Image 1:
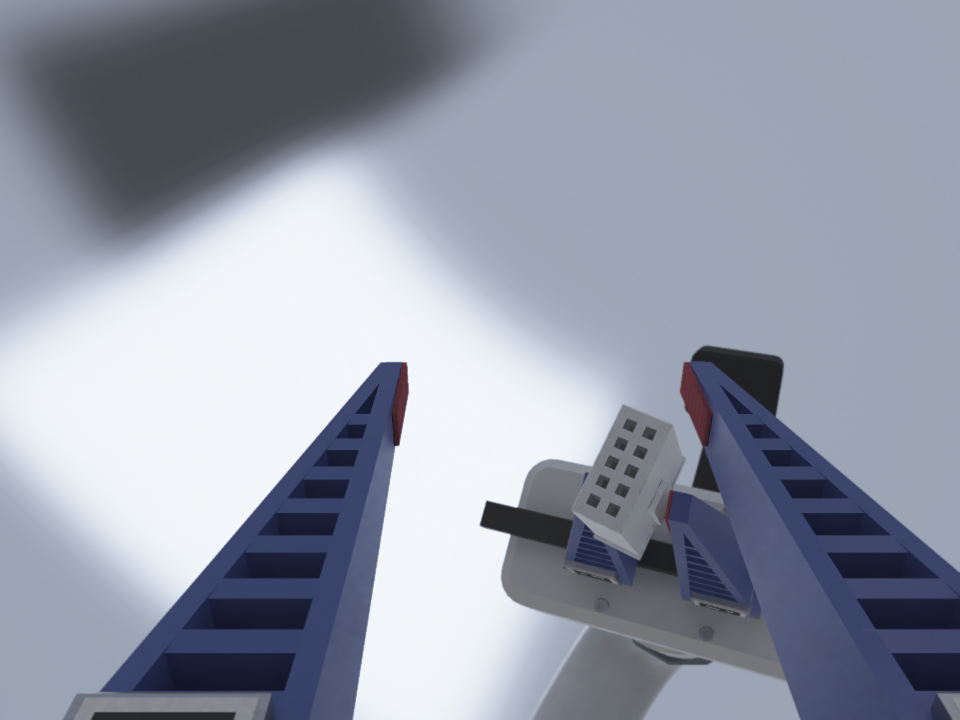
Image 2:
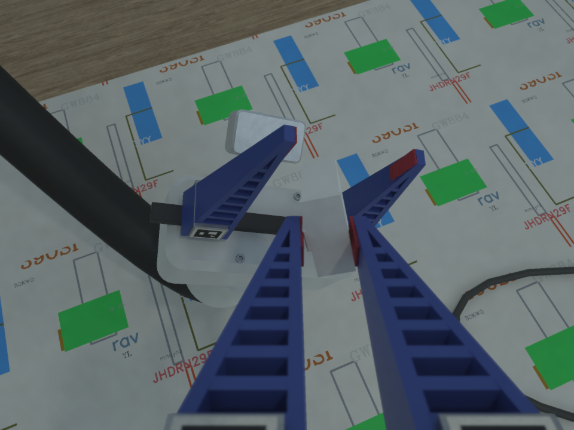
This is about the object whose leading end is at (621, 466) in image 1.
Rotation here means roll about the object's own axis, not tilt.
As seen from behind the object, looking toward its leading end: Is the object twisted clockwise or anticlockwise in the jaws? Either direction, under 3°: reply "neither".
anticlockwise
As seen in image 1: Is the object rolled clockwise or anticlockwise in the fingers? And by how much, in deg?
clockwise, 13°
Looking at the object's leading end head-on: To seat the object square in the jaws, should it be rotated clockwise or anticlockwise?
anticlockwise
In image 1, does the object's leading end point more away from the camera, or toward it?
toward
